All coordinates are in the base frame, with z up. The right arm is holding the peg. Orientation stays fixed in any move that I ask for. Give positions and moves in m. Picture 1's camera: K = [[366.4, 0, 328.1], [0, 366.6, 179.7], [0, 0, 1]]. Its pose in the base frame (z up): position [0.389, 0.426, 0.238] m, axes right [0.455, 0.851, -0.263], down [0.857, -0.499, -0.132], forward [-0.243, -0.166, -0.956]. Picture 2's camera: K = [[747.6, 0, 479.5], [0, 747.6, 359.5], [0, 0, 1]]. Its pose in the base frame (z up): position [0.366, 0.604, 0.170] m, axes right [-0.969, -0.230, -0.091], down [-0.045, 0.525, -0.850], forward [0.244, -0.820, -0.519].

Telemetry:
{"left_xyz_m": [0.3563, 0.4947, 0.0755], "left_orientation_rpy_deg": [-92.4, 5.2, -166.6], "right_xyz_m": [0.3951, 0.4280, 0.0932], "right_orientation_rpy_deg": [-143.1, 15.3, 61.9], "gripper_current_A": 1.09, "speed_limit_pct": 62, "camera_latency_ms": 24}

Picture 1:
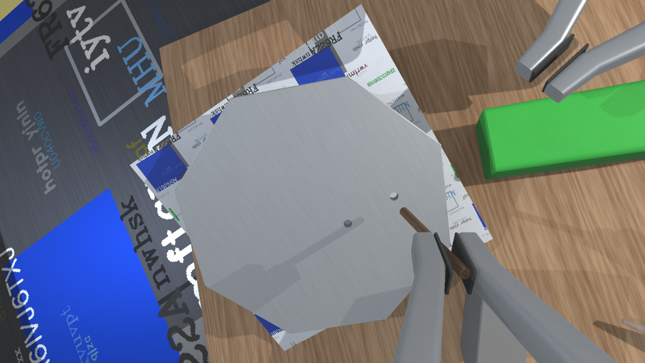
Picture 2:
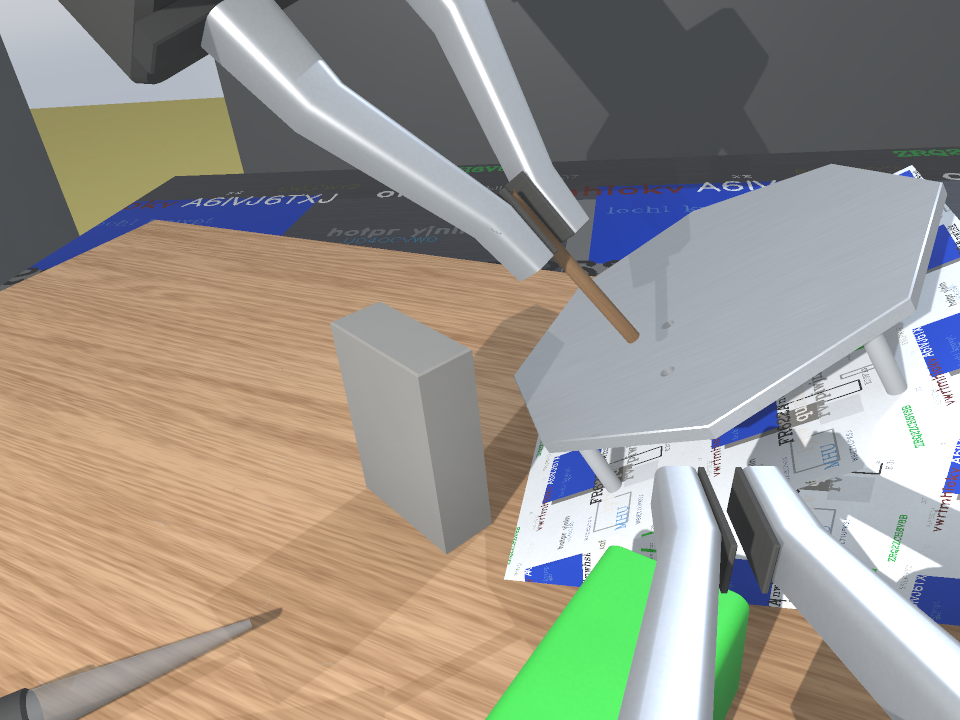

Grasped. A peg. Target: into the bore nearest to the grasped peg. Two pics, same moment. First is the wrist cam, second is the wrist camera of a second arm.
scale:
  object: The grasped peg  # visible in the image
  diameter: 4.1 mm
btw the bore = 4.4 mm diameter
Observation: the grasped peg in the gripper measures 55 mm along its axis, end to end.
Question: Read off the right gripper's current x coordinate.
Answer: 0.3951 m
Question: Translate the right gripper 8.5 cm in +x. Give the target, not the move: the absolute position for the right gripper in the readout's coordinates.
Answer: [0.4801, 0.4280, 0.0932]
